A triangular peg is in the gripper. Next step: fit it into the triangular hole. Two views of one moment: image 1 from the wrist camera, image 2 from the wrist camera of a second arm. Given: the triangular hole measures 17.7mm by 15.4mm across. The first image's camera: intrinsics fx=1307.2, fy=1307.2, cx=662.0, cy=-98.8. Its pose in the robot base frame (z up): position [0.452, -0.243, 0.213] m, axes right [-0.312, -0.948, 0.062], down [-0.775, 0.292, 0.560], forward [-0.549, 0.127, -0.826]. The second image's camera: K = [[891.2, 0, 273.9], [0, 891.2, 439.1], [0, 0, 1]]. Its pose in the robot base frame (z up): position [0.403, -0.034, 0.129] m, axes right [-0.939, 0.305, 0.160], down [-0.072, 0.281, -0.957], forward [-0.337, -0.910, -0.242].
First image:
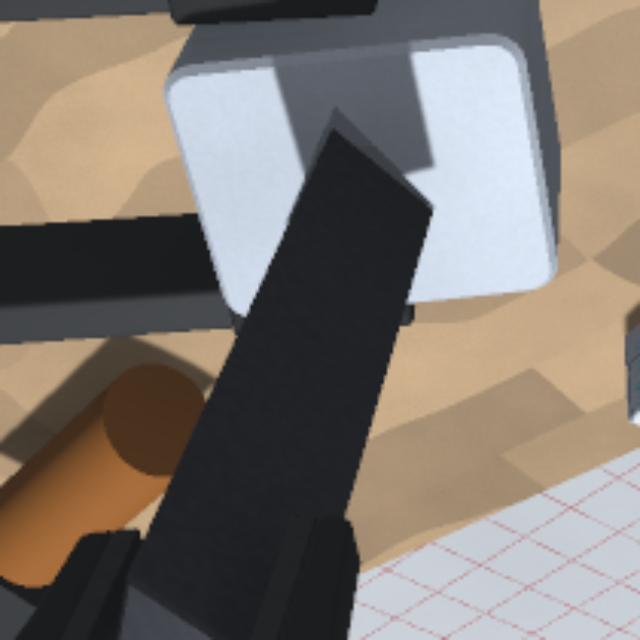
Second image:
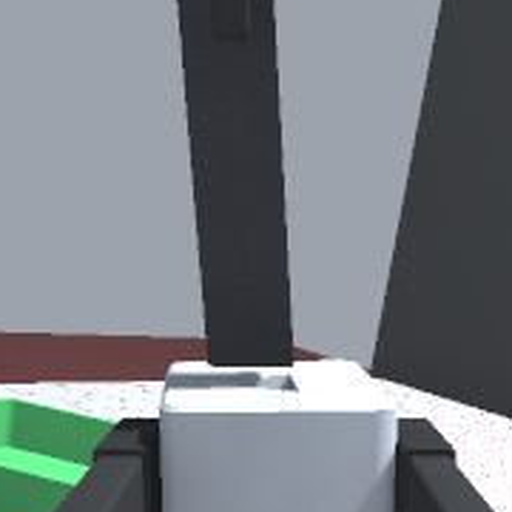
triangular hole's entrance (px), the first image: (351, 180)
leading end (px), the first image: (358, 190)
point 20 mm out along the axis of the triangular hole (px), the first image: (320, 297)
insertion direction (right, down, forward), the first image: [-0.05, -0.42, 0.90]
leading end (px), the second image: (258, 361)
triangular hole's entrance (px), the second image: (264, 381)
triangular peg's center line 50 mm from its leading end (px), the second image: (237, 51)
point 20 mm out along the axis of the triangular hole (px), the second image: (264, 265)
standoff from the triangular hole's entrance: 3.4 mm
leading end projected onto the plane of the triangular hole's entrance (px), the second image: (258, 380)
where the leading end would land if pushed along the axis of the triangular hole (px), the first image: (363, 172)
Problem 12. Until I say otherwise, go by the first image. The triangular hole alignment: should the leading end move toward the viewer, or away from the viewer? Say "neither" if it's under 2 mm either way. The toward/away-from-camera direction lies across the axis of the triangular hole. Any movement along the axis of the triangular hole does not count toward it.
neither
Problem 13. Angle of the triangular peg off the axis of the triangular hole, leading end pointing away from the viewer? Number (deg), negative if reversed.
2
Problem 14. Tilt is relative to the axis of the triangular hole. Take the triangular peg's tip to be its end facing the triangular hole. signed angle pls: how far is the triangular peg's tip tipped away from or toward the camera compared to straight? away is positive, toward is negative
+2°
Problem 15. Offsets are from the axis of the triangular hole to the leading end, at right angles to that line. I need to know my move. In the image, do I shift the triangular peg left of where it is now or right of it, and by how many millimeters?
Left of it, 1.1 mm
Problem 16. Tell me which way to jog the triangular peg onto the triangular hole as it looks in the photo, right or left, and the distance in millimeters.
Left, 1.1 millimeters
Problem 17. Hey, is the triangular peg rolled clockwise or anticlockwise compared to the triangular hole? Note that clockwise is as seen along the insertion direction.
anticlockwise
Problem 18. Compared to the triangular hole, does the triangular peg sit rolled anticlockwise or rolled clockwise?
anticlockwise
